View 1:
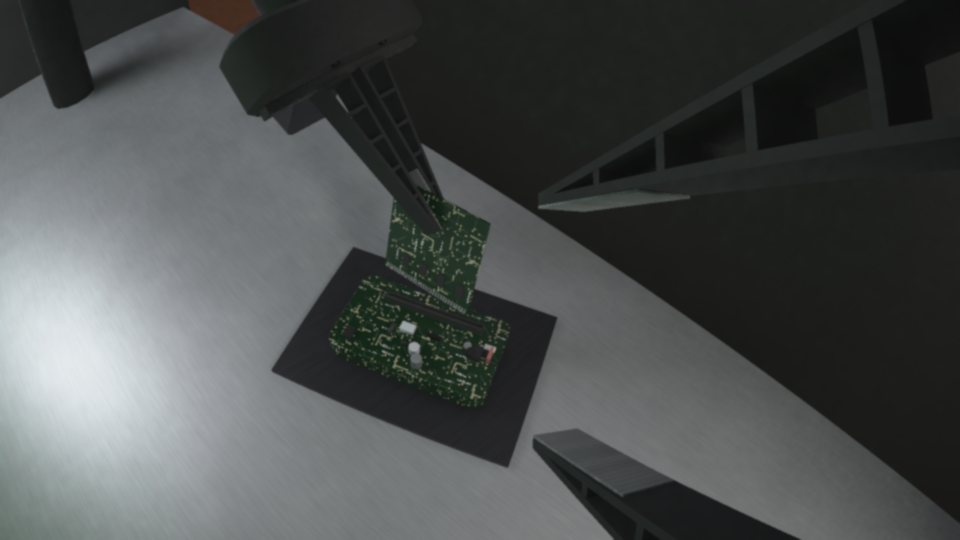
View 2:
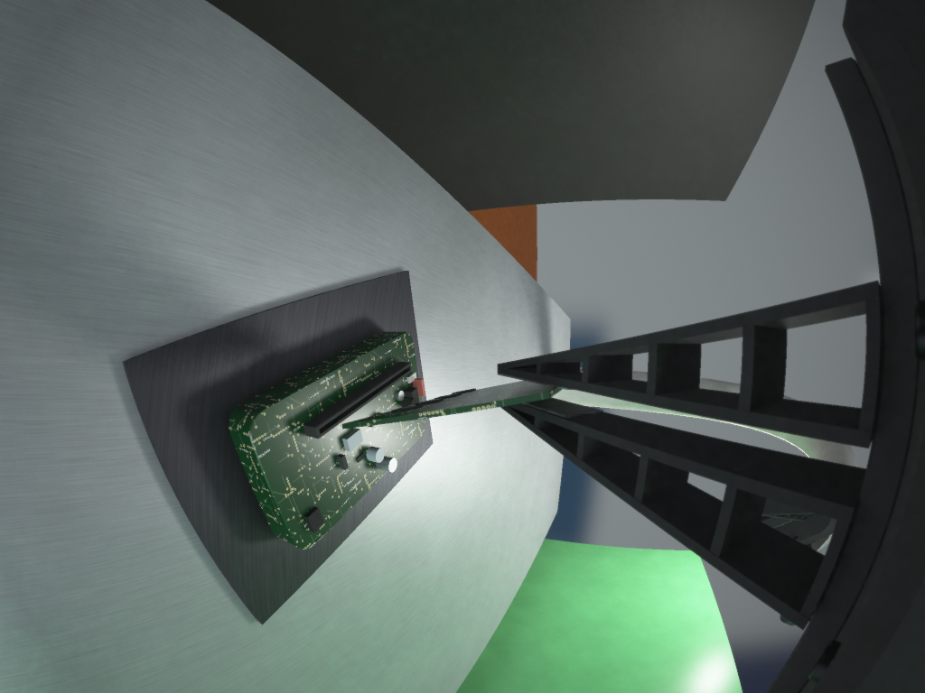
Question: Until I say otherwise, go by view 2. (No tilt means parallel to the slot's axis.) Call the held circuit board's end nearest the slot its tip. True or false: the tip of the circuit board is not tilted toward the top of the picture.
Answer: True

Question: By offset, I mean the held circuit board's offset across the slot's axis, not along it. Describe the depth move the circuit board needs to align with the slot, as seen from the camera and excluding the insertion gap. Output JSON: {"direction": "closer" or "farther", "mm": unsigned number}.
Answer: {"direction": "farther", "mm": 6}

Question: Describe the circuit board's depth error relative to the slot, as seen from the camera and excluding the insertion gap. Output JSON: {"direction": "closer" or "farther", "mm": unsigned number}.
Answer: {"direction": "closer", "mm": 6}

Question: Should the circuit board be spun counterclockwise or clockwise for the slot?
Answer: Counterclockwise

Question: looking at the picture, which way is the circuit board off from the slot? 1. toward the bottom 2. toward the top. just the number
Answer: 1

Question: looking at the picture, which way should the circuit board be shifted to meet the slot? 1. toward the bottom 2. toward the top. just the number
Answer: 2

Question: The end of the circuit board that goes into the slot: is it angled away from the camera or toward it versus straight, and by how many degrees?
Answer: Away from the camera, 6.2°

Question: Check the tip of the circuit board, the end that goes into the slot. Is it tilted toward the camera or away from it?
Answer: Away from it
